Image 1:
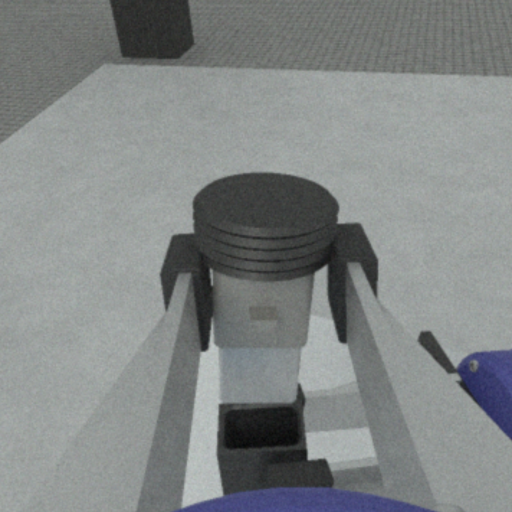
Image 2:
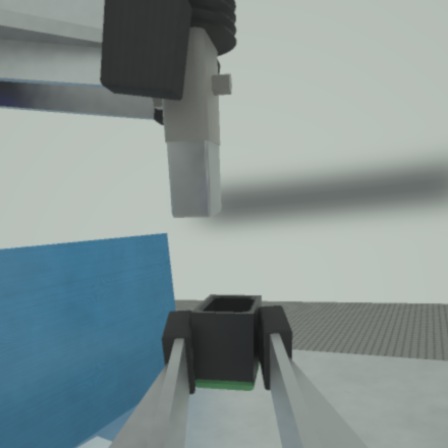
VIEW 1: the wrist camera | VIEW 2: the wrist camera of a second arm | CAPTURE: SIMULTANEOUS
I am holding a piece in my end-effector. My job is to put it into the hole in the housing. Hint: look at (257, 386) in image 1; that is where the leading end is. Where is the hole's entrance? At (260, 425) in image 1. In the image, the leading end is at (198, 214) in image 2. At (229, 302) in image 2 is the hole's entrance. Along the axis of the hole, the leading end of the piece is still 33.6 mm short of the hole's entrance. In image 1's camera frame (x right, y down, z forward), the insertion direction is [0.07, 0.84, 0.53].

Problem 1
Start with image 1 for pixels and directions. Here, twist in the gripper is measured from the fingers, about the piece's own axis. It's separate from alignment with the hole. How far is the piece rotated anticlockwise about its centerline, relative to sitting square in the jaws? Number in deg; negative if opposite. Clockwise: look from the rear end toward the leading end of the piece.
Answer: 1
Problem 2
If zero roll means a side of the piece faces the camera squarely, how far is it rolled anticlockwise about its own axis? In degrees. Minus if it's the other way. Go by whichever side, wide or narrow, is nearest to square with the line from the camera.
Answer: 4
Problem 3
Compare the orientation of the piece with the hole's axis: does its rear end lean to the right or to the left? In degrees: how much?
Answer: 6° right
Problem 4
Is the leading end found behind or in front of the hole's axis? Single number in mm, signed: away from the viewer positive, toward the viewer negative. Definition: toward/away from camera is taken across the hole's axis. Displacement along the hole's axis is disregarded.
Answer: -11.1
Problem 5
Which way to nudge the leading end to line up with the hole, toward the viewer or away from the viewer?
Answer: Away
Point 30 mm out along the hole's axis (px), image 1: (255, 368)
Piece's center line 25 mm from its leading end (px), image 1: (259, 328)
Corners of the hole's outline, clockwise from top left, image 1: (224, 408), (296, 404), (300, 443), (223, 447)
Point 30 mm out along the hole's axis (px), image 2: (228, 223)
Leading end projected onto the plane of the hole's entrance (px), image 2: (201, 302)
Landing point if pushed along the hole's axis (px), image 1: (263, 451)
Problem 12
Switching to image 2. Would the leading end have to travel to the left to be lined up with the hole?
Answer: No
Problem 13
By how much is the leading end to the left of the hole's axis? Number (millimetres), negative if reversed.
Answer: 11.0
